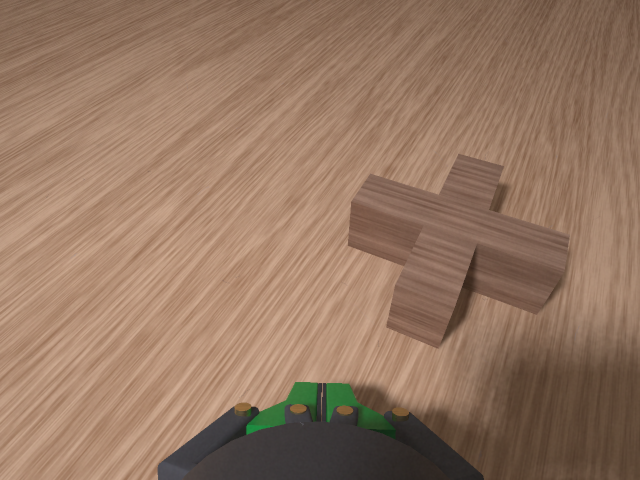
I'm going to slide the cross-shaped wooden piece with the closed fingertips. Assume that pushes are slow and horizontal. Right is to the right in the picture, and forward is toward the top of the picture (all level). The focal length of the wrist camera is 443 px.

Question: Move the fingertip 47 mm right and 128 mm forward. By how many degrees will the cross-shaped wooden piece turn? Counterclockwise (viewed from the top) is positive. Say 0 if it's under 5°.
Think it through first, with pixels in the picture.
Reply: The push goes from (321, 412) to (410, 171).
In the picture, it goes mostly up.
The center of mass is at (449, 240). Projected to the push's height, it's at (453, 226).
The push's line passes left of the center of mass.
Pushing up, left of the center of mass, turns it clockwise.
Answer: -43
